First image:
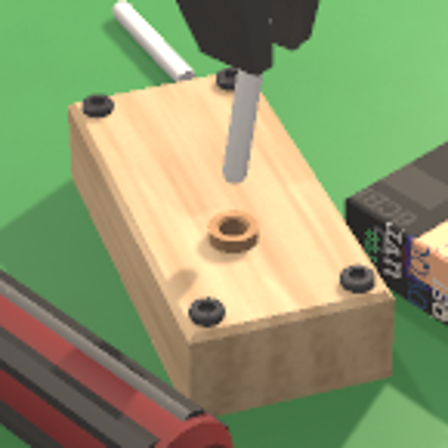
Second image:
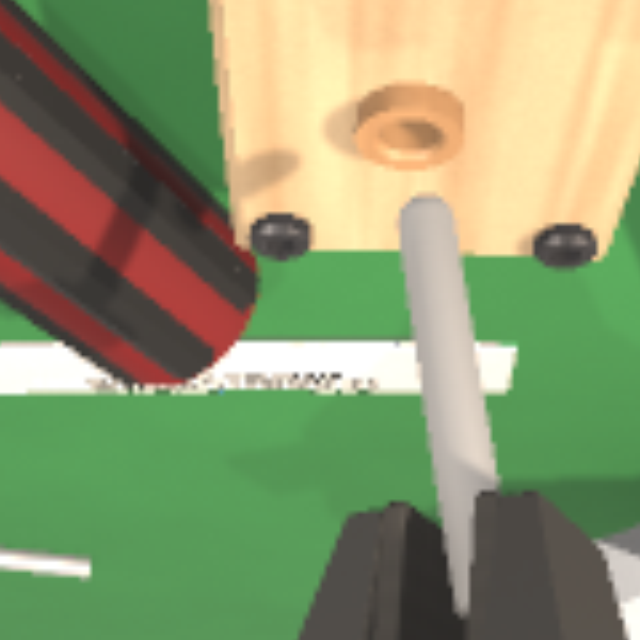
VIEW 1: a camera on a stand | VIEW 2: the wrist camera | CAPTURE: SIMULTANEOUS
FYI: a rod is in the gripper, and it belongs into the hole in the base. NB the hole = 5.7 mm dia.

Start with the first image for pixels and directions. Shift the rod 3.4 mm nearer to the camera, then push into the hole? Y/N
No. Swing the rod's rear end 8° to the left and 3° nearer to the camera, pivoting on its tip. Then make that move, and guide it straight in.
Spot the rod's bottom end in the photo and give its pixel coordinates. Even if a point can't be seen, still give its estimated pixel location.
x=233, y=181
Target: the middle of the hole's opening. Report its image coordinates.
x=233, y=225
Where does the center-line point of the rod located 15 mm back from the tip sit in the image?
x=243, y=118
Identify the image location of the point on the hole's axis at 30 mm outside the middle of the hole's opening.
x=231, y=103
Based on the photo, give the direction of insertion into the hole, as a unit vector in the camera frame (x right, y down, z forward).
[0.07, 0.83, 0.55]
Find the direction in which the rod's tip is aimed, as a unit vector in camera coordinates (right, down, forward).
[-0.07, 0.85, 0.52]
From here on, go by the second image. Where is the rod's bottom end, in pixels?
x=422, y=198
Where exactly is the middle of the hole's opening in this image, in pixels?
x=409, y=140
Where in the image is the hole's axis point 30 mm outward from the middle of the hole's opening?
x=401, y=433
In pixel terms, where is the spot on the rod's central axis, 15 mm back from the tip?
x=445, y=347
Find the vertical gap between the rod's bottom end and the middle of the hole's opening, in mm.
8.6
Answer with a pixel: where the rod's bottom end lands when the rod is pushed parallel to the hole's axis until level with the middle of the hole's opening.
x=425, y=121
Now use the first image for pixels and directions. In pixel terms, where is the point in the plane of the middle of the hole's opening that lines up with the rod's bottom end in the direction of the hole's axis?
x=233, y=215
